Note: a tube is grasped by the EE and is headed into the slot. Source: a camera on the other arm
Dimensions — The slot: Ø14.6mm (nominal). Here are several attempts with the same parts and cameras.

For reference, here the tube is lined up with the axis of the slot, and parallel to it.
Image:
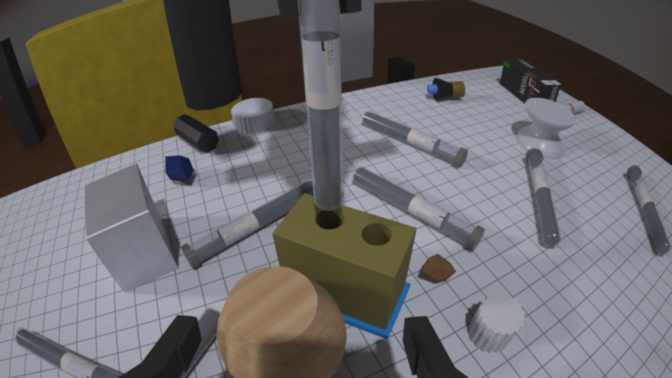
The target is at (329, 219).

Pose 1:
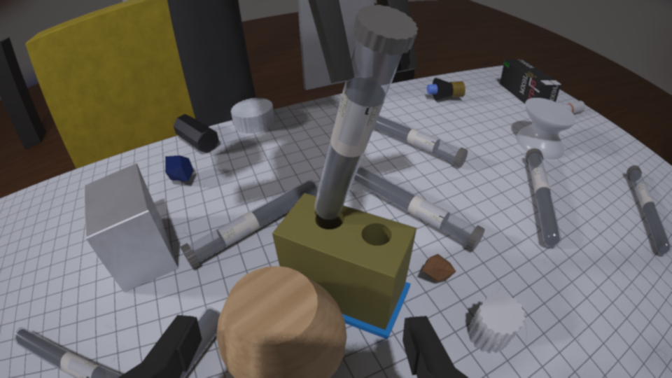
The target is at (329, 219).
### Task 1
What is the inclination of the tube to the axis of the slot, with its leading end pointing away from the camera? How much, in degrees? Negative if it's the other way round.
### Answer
19

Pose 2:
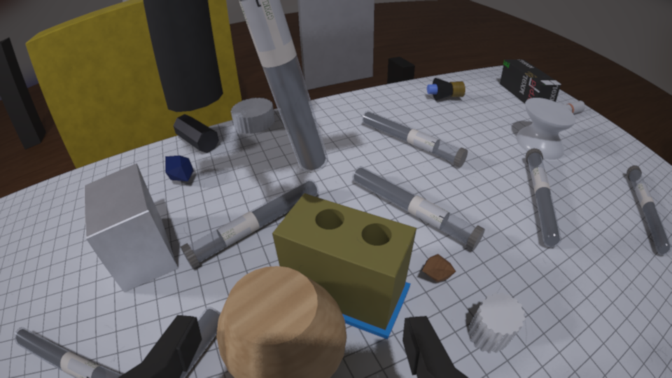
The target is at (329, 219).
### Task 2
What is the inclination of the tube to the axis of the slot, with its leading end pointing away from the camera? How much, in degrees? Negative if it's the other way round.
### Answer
2

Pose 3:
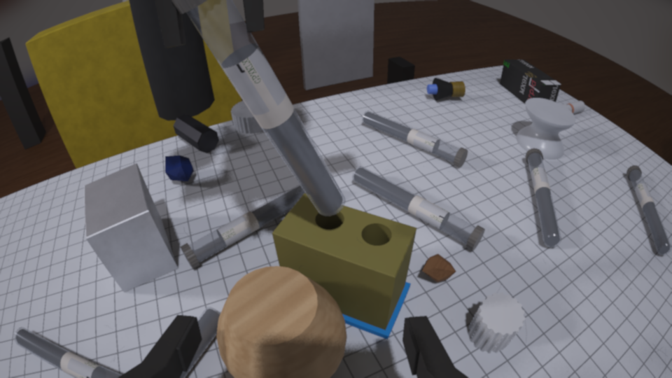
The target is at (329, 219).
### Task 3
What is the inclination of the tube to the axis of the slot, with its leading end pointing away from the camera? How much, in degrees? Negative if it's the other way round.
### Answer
6

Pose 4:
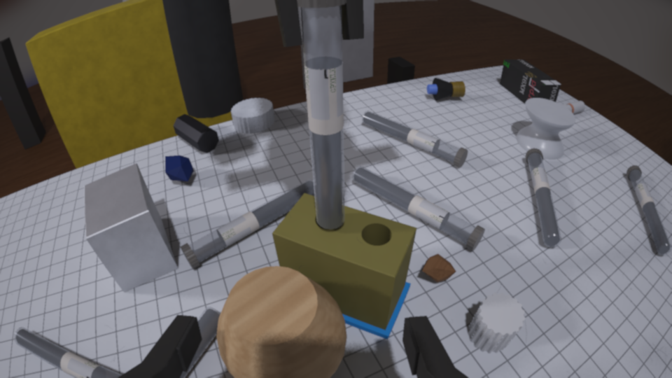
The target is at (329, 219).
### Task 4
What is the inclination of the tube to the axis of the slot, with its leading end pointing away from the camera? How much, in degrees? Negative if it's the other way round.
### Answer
0

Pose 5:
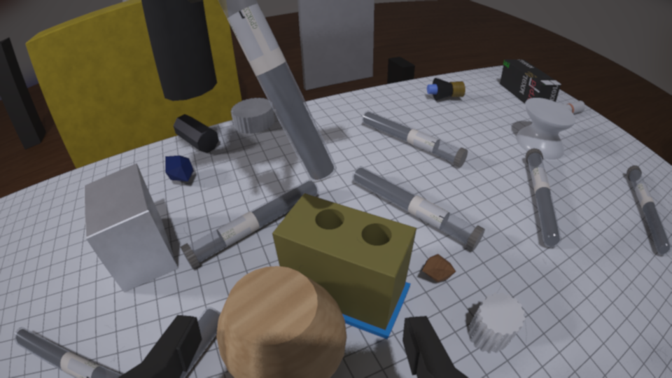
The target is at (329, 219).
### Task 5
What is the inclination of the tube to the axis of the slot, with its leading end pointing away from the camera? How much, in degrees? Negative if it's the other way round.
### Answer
-14

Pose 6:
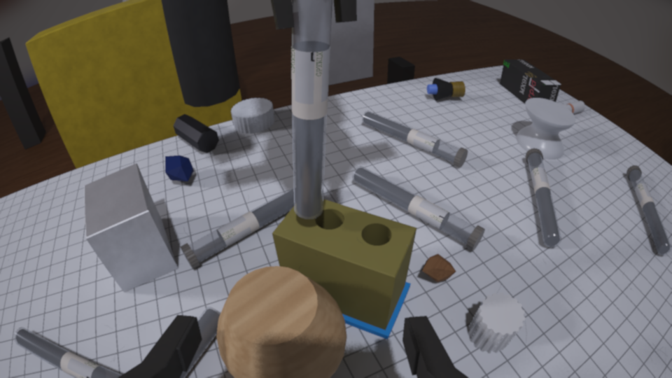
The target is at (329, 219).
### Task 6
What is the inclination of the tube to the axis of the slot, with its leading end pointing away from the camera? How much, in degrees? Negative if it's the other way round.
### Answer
0

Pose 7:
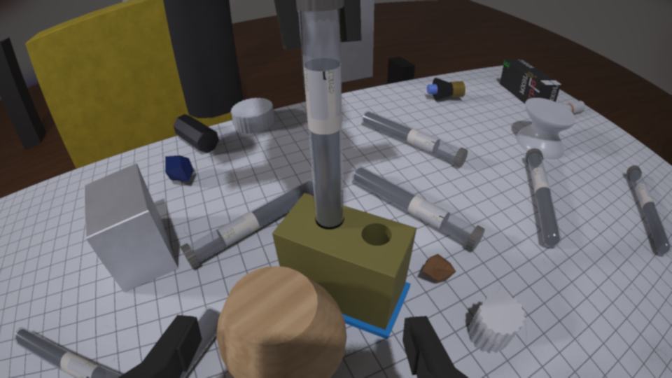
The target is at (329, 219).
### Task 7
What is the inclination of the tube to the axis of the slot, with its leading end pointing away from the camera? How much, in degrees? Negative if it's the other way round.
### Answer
0
